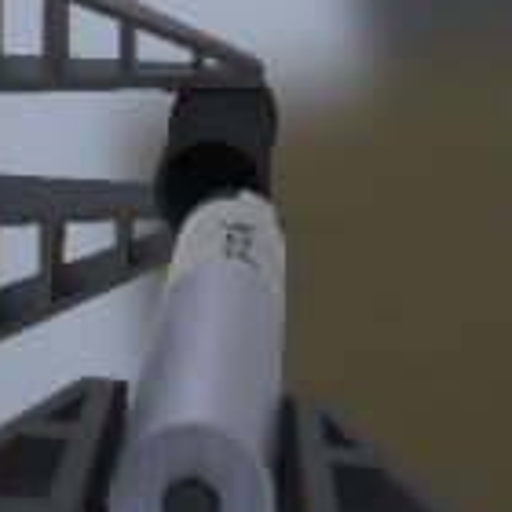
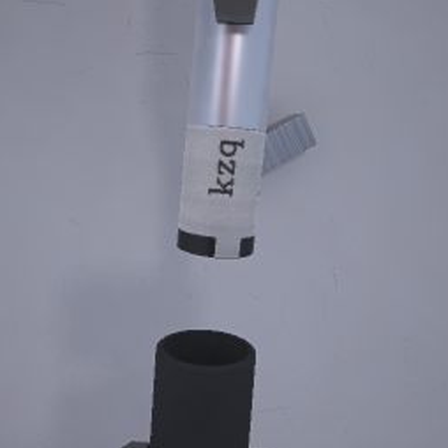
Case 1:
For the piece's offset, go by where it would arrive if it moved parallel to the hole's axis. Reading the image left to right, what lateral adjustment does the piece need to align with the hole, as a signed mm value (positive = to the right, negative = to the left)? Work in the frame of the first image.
-5 mm
